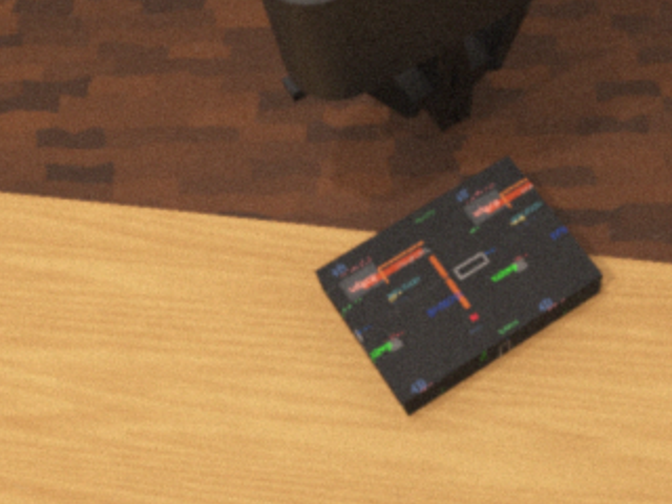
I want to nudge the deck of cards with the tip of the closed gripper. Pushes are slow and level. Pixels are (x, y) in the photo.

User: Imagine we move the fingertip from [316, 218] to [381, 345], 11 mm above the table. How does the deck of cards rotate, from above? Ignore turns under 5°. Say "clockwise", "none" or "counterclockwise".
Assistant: counterclockwise
